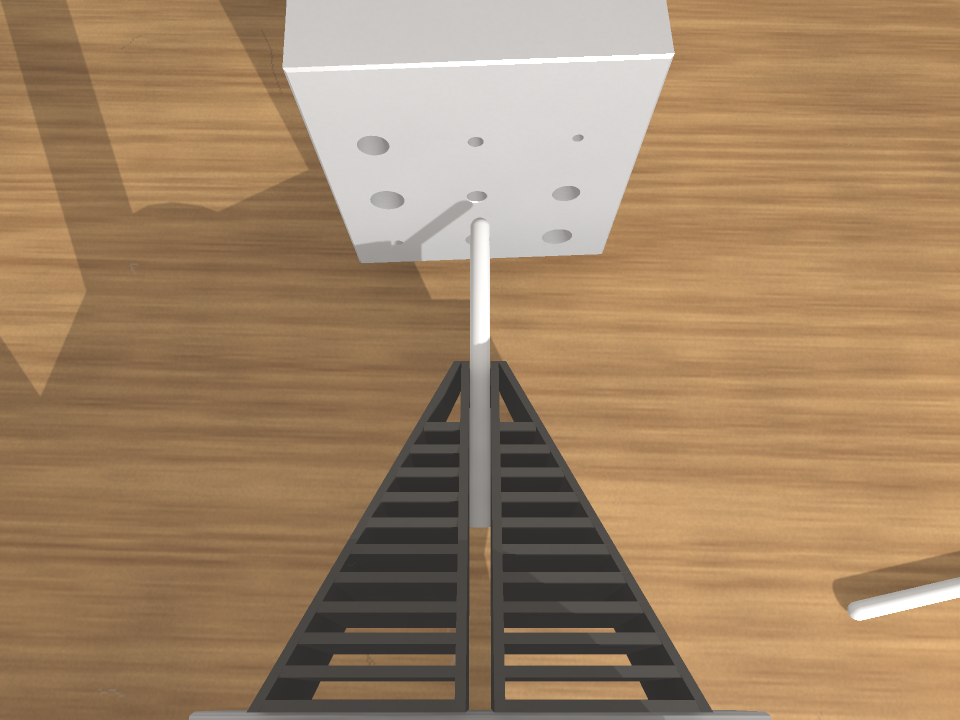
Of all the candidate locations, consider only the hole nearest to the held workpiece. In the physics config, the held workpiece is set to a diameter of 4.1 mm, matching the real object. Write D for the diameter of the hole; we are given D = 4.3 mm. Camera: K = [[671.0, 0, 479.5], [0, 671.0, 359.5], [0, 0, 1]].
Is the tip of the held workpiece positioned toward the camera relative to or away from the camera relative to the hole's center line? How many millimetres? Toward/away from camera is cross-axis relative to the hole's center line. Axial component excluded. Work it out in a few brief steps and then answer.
Leading end at (479, 218), hole at (476, 197)
Gap along the axis ≈ 5.7 mm
Pushed straight in, it lands at (478, 194)
Its miss has a component of 2.0 px toward the camera
Scale that way ≈ 2.51 px/mm
Offset = 2.0 / 2.51 = 0.8 mm
Final answer: toward, 0.8 mm
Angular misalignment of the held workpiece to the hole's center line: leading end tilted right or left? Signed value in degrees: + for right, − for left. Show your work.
Leading end at (479, 218)
50 mm back along its center line: (479, 457)
If it were straight, that would be at (490, 453)
The difference has a component of 10.5 px left
At about 5.22 px/mm, that's 10.5 / 5.22 = 2.0 mm
Its tail end leans asin(2.0 / 50) = 2° that way, so its leading end points right
Final answer: 2
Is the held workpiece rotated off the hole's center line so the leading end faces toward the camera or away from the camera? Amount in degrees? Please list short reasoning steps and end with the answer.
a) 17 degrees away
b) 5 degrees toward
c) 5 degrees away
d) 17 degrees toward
If it were straight, the held workpiece would be seen about 60° from end-on
It's seen about 65° from end-on
Its tail end leans 65 - 60 = 5° away from the camera, so its leading end points toward the camera
Final answer: b
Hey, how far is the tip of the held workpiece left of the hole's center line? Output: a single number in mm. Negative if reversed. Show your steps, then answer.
Leading end at (479, 218), hole at (476, 197)
Gap along the axis ≈ 5.7 mm
Pushed straight in, it lands at (478, 194)
Its miss has a component of 2.2 px right
Scale that way ≈ 4.67 px/mm
Offset = 2.2 / 4.67 = 0.5 mm
Final answer: -0.5
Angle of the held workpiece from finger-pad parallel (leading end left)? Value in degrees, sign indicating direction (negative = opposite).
0
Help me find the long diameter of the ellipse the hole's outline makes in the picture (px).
20 px
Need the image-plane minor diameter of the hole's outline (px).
11 px
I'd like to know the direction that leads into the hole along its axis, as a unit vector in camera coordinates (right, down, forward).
[-0.04, -0.95, 0.31]
